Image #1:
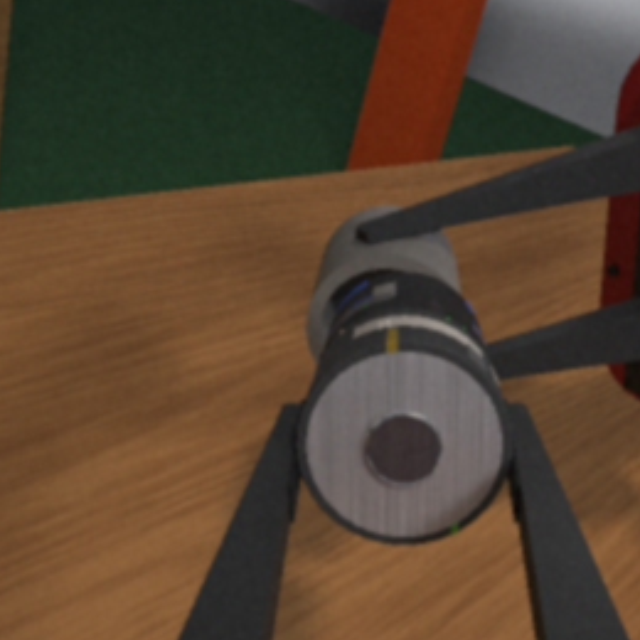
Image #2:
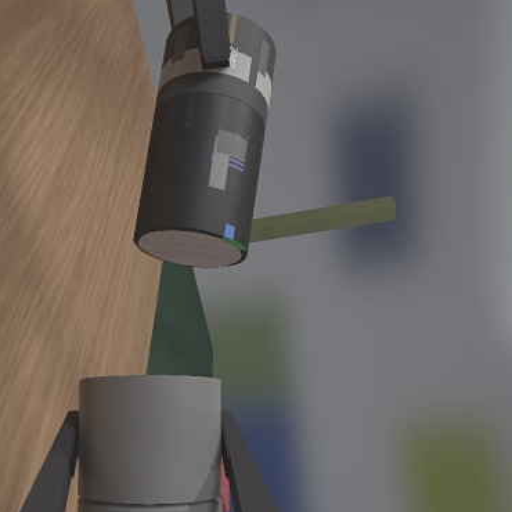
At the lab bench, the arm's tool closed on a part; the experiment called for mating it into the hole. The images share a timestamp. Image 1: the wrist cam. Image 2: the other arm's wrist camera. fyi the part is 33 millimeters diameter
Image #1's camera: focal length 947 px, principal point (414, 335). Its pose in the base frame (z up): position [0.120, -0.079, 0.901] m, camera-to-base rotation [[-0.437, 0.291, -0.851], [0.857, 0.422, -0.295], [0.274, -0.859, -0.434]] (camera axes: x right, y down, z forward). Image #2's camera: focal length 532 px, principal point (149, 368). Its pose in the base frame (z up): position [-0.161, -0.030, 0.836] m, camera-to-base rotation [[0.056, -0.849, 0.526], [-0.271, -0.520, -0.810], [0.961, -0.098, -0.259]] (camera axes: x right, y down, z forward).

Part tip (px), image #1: (405, 347)
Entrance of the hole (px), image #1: (385, 330)
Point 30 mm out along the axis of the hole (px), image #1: (382, 380)
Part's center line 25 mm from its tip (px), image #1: (404, 379)
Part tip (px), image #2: (189, 250)
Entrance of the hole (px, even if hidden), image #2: (149, 380)
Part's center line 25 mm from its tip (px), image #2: (202, 167)
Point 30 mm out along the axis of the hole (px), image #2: (149, 279)
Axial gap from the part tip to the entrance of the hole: 37.2 mm
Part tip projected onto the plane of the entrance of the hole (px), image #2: (190, 379)
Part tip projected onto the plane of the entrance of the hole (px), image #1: (405, 288)
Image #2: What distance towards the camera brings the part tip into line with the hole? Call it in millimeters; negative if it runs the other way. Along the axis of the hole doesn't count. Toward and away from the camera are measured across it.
-4.6
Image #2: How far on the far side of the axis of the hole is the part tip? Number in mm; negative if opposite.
-4.6
